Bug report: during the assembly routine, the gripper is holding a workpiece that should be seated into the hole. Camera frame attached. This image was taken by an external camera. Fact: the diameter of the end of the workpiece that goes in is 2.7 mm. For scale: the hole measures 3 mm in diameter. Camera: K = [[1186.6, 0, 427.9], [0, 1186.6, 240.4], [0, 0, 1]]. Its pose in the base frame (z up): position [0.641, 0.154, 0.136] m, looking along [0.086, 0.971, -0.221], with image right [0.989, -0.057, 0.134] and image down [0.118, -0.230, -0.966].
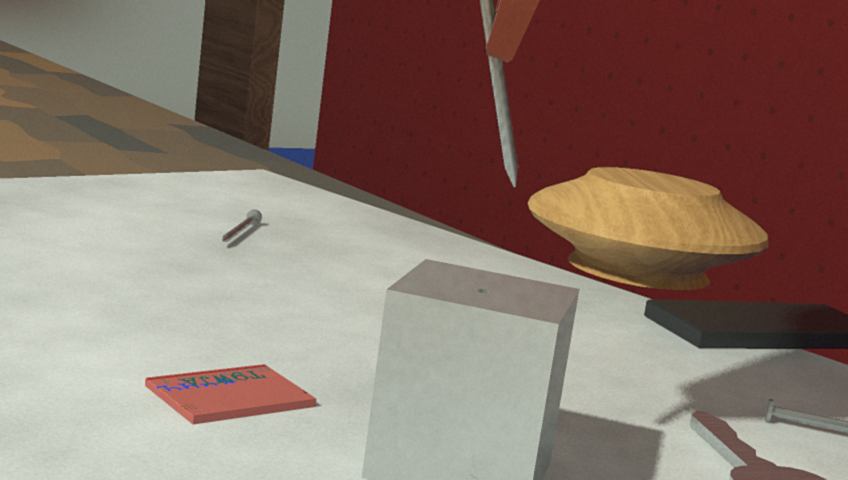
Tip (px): [514, 186]
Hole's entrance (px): [482, 290]
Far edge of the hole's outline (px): [482, 289]
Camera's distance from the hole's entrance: 24.2 cm
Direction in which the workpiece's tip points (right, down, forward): [0.16, 0.97, 0.19]
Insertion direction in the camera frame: [-0.13, 0.97, 0.22]
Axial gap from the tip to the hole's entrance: 22.2 mm
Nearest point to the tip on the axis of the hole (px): [498, 184]
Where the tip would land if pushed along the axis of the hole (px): [498, 293]
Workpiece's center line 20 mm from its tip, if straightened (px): [530, 87]
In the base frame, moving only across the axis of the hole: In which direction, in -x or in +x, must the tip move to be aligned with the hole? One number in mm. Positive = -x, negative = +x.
+3.3
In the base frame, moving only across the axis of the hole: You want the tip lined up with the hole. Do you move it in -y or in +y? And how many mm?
+y, 0.3 mm
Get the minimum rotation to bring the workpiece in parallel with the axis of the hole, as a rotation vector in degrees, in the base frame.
[3, 17, 0]
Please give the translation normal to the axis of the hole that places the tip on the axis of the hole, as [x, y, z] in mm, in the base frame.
[-3.3, 0.3, 0.0]
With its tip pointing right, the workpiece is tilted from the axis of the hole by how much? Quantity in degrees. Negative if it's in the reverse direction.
+17.0
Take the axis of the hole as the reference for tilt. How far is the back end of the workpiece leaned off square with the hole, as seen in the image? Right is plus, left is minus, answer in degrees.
-17.0°
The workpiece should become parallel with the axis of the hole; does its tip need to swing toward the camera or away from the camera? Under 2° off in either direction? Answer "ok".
ok
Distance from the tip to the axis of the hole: 3.3 mm
